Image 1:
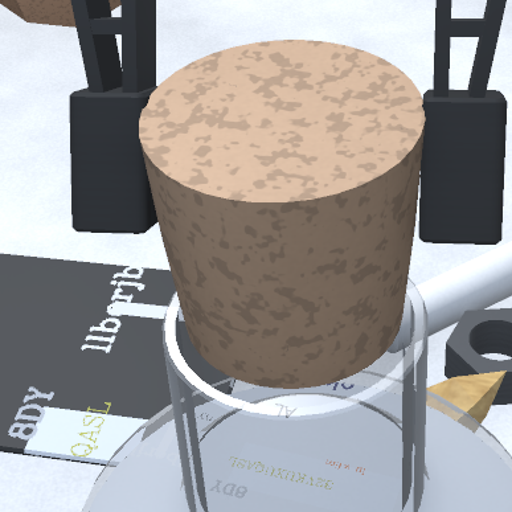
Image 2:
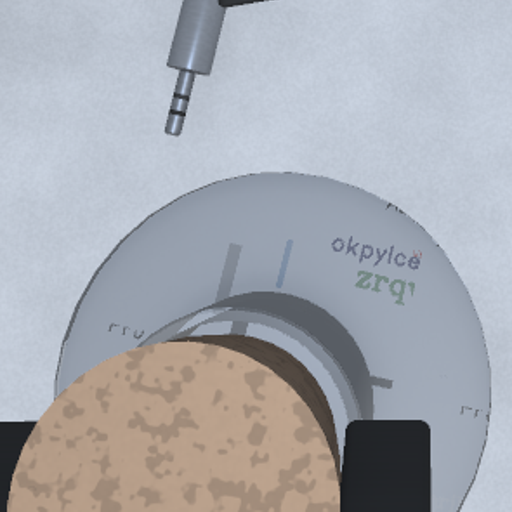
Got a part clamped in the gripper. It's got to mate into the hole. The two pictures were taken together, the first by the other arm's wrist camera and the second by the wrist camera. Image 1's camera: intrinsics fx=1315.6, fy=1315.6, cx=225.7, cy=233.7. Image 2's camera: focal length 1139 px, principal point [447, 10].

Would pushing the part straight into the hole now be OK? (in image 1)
Yes. It's lined up and straight, so slide it straight in.
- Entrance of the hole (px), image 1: [294, 319]
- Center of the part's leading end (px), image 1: [293, 310]
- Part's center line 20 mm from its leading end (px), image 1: [286, 196]
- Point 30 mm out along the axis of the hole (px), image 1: [283, 144]
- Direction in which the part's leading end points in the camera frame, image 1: [0.08, 0.77, 0.63]
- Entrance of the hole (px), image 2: [227, 448]
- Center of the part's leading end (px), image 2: [225, 449]
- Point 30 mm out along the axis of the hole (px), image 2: [181, 502]
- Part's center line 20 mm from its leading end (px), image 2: [196, 484]
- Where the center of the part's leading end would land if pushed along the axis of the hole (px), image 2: [227, 447]
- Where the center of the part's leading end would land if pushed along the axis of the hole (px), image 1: [294, 319]
